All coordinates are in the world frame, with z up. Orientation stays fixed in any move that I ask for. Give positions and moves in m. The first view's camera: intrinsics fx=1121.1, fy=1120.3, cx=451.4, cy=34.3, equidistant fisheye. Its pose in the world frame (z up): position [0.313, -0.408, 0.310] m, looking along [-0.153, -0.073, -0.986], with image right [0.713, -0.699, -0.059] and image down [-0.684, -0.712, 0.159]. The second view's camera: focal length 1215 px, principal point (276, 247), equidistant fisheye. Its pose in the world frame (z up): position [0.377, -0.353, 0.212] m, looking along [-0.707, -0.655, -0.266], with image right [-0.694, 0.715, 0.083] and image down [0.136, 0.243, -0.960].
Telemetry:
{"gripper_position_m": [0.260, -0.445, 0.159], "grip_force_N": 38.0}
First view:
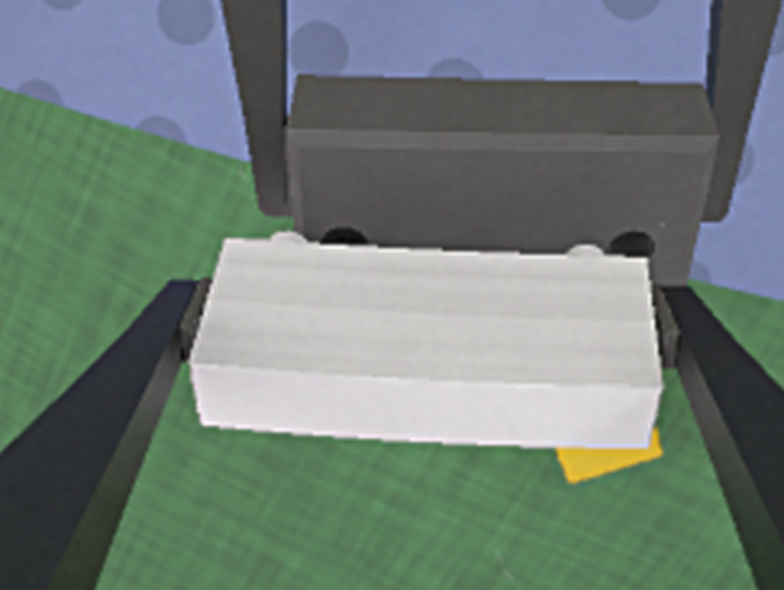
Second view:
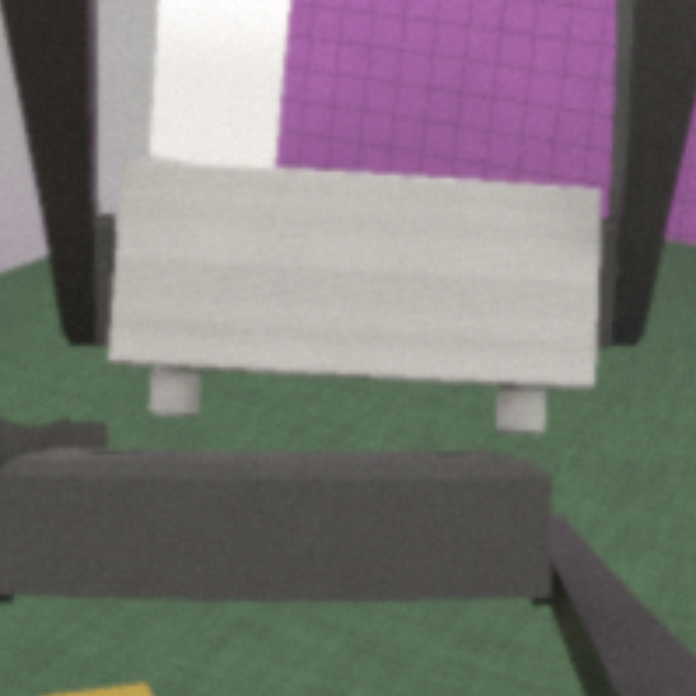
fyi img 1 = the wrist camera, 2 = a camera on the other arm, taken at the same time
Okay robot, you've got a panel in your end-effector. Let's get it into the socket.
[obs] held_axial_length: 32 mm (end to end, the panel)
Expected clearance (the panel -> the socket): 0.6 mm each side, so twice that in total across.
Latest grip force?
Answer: 38.0 N
